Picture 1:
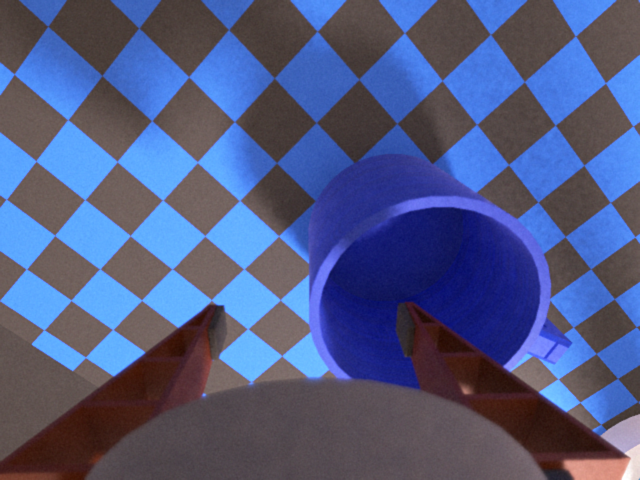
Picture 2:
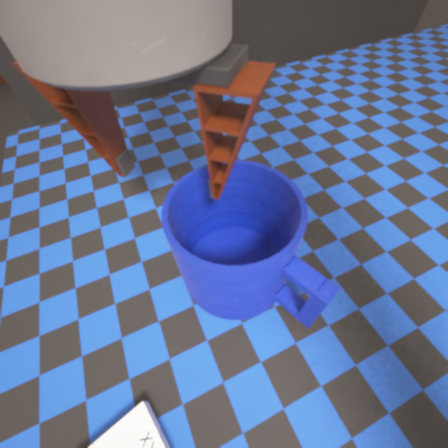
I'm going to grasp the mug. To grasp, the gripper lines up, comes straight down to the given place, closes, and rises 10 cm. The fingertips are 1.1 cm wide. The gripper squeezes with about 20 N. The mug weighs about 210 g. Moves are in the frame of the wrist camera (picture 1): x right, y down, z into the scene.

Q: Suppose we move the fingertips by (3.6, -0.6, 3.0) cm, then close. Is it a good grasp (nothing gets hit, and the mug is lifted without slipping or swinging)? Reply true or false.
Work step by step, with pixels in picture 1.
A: Open fingertips: (334, 289) and (471, 287)
Their height above the table: 5.3 cm
Way in: a finger hits the mug at (321, 335).
Answer: false
